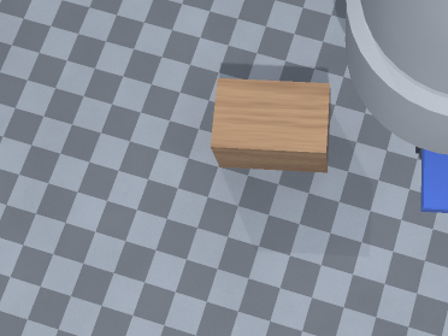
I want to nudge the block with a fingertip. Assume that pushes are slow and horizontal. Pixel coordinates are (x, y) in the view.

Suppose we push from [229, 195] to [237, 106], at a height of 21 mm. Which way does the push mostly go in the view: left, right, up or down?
up

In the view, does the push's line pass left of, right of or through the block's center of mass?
Left of it

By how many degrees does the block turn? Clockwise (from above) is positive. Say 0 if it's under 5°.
52
